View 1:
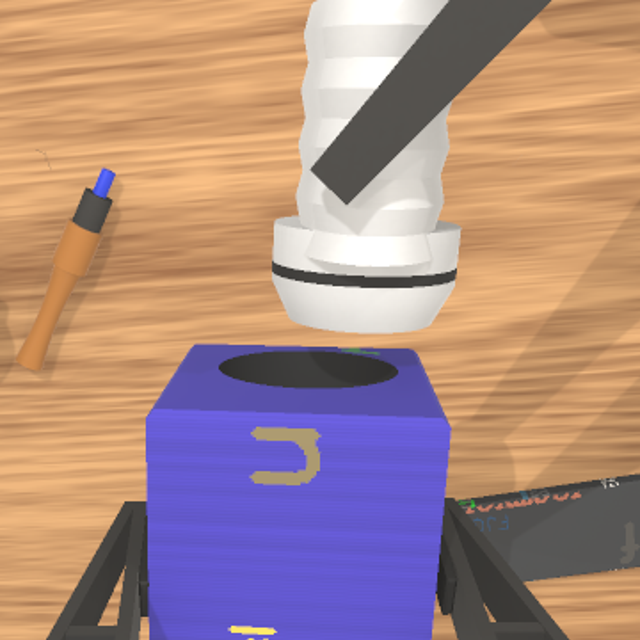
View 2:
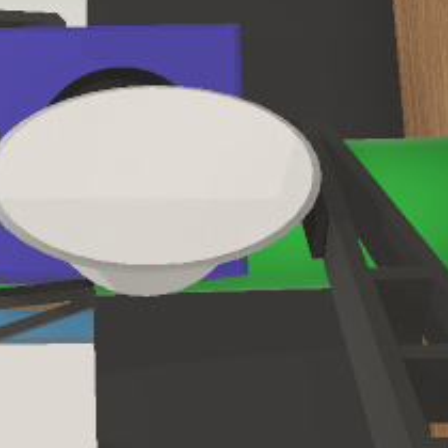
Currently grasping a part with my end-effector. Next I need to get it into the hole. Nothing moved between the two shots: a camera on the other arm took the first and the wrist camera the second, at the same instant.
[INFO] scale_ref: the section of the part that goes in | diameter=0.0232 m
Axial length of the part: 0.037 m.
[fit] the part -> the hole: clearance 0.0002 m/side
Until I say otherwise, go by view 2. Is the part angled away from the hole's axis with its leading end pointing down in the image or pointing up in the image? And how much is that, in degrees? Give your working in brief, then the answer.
Leading end at (140, 200)
30 mm back along its center line: (149, 181)
If it were straight, that would be at (158, 176)
The difference has a component of 5.1 px down in the image
At about 10.0 px/mm, that's 5.1 / 10.0 = 0.5 mm
Its rear end leans asin(0.5 / 30) = 1° that way, so its leading end points up in the image
Answer: Up, 1 deg

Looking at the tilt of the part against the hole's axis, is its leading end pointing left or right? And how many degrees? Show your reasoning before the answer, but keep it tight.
Leading end at (140, 200)
30 mm back along its center line: (149, 181)
If it were straight, that would be at (158, 176)
The difference has a component of 8.4 px left
At about 10.06 px/mm, that's 8.4 / 10.06 = 0.8 mm
Its rear end leans asin(0.8 / 30) = 2° that way, so its leading end points right
Answer: Right, 2 deg

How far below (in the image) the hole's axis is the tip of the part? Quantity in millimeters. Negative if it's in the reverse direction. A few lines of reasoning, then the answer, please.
Leading end at (140, 200), hole at (122, 155)
Gap along the axis ≈ 6.3 mm
Pushed straight in, it lands at (137, 204)
Its miss has a component of 49.1 px down in the image
Scale that way ≈ 7.66 px/mm
Offset = 49.1 / 7.66 = 6.4 mm
Answer: 6.4

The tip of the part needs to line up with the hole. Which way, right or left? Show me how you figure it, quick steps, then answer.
Leading end at (140, 200), hole at (122, 155)
Gap along the axis ≈ 6.3 mm
Pushed straight in, it lands at (137, 204)
Its miss has a component of 15.2 px right
Scale that way ≈ 7.7 px/mm
Offset = 15.2 / 7.7 = 2.0 mm
Answer: Left
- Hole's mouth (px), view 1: (307, 368)
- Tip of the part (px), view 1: (359, 318)
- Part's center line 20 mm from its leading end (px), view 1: (371, 156)
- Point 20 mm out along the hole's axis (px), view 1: (314, 209)
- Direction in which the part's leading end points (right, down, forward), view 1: [-0.02, 0.93, 0.37]
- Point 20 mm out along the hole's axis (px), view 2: (129, 134)
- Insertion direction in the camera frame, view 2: [0.02, 0.14, 0.99]
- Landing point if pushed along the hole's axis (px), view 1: (356, 366)

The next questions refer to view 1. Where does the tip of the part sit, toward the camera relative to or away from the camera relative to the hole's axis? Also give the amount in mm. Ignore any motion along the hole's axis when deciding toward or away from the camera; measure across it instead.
Away, 2.0 mm

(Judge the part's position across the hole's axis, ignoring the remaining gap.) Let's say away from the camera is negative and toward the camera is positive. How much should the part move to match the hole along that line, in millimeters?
+2.0 mm
